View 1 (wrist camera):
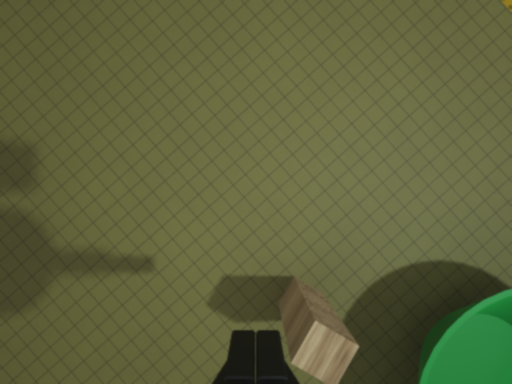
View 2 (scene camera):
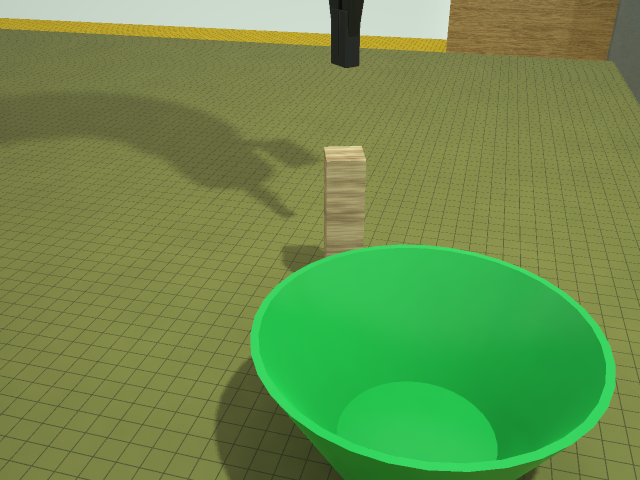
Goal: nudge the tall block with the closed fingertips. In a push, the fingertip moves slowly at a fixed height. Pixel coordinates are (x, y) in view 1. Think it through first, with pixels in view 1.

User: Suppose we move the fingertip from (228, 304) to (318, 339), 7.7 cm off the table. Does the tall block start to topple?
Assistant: Center of mass: (309, 319)
The push is 7.7 cm up, and the edge of the base is 1.2 cm past the center of mass.
Tipping takes table friction over about 0.2, and most tables have more.
Answer: Yes.
